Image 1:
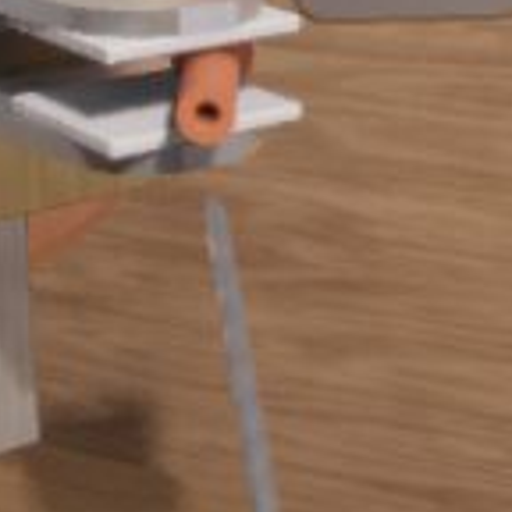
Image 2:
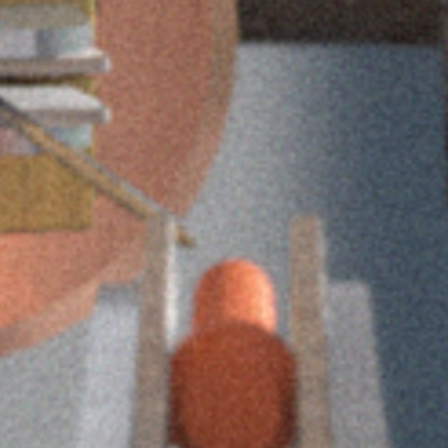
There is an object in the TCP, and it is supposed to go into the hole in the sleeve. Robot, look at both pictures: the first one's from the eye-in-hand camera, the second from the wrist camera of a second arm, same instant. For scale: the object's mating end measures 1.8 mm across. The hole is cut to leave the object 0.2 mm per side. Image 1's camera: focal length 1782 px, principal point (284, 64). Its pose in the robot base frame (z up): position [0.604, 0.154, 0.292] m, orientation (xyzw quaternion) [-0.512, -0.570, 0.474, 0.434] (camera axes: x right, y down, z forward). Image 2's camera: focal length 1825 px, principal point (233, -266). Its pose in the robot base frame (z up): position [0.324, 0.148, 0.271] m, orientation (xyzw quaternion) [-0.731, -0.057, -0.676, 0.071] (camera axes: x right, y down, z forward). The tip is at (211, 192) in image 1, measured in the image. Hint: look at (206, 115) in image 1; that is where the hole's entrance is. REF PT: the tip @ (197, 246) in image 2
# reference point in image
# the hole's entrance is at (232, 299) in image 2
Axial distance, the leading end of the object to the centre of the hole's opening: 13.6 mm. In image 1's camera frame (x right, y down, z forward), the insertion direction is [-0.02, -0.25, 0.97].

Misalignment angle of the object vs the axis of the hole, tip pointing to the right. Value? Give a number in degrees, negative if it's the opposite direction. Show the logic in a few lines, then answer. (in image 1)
Tip at (211, 192)
20 mm back along its center line: (246, 393)
If it were straight, that would be at (205, 283)
The difference has a component of 49.5 px to the right
At about 14.03 px/mm, that's 49.5 / 14.03 = 3.5 mm
Its rear end leans asin(3.5 / 20) = 10° that way, so its tip points to the left
Final answer: -10
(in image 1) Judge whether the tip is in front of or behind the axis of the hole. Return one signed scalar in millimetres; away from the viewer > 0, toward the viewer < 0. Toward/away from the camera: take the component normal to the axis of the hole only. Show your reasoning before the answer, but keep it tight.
Image 1: tip at (211, 192), hole at (206, 115)
Image 2: tip at (197, 246), hole at (232, 299)
Let g be the gap along the axis, d the offset away from image 1's camera, and s the offset to the right in image 1
s ≈ 0.9 mm
In image 1 it looks 6.2 mm out along the axis: 0.28 g + 0.96 d - 0.01 s = 6.2
In image 2 it looks -2.7 mm across the axis (right is positive): -1.0 d - 0.1 s = -2.7
Solving: g = 13.2 mm, d = 2.6 mm
Final answer: 2.6
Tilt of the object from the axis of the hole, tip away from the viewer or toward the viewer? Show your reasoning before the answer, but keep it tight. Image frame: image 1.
Tip at (211, 192)
20 mm back along its center line: (246, 393)
If it were straight, that would be at (205, 283)
The difference has a component of 121.9 px away from the viewer
At about 13.06 px/mm, that's 121.9 / 13.06 = 9.3 mm
Its rear end leans asin(9.3 / 20) = 28° that way, so its tip points toward the viewer
Final answer: toward
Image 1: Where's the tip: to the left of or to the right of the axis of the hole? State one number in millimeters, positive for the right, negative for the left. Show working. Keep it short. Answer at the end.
Tip at (211, 192), hole at (206, 115)
Gap along the axis ≈ 13.6 mm
Pushed straight in, it lands at (214, 143)
Its miss has a component of 9.7 px to the right
Scale that way ≈ 11.38 px/mm
Offset = 9.7 / 11.38 = 0.9 mm
Final answer: 0.9
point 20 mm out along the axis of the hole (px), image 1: (200, 186)
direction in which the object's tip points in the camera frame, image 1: [-0.16, -0.68, 0.72]
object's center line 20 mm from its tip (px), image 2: (88, 170)
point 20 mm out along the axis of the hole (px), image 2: (232, 236)
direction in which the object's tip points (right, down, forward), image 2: [0.48, 0.08, -0.87]
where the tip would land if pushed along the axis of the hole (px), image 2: (193, 289)
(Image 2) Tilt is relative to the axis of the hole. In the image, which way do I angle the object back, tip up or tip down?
Tip up
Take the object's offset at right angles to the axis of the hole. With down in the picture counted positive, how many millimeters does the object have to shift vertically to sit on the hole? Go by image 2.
0.6 mm
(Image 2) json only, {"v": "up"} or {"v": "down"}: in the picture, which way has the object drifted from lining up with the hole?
{"v": "up"}
